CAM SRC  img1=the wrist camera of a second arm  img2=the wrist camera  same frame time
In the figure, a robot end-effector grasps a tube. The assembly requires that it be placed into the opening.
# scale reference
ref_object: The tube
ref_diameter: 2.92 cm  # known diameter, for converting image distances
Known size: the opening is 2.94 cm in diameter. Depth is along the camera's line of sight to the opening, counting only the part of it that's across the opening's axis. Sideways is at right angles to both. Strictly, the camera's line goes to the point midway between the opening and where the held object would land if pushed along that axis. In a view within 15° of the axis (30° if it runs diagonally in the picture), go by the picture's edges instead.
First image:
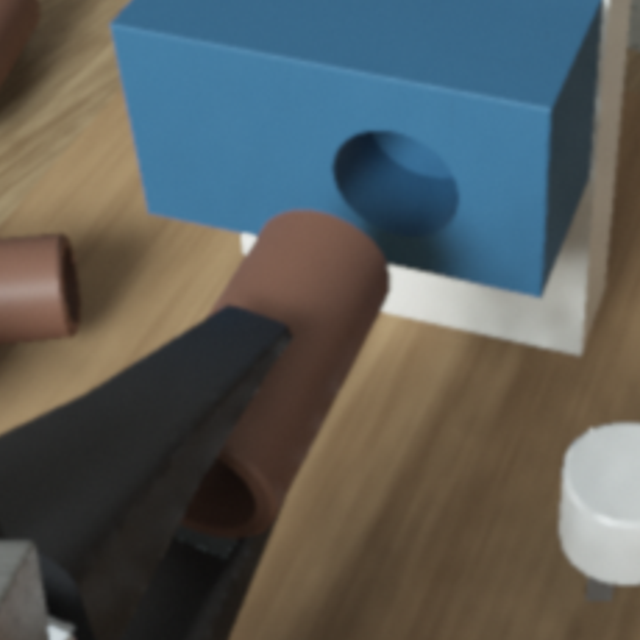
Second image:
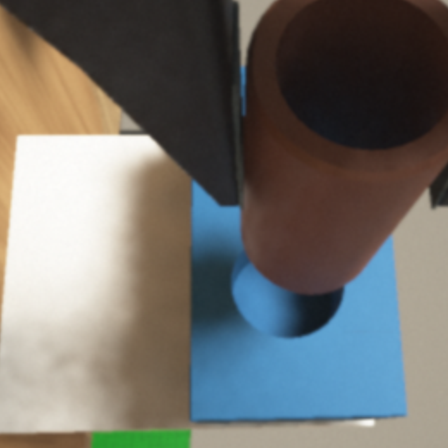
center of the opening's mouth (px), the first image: [395, 184]
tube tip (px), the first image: [324, 265]
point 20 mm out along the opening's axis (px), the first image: [363, 242]
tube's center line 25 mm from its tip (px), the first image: [276, 349]
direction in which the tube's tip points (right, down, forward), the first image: [0.27, -0.67, 0.69]
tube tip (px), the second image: [308, 227]
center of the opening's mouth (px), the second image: [288, 282]
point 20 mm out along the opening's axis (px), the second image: [295, 261]
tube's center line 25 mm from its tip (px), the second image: [325, 181]
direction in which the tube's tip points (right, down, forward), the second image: [-0.04, 0.27, 0.96]
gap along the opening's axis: 31.1 mm
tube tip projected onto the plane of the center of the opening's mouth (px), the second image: [295, 265]
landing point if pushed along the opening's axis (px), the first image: [376, 174]
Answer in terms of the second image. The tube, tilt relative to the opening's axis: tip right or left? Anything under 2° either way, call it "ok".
ok
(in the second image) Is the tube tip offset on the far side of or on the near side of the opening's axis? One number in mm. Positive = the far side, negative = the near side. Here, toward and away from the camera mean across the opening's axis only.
4.8
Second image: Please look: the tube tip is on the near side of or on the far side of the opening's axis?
far side
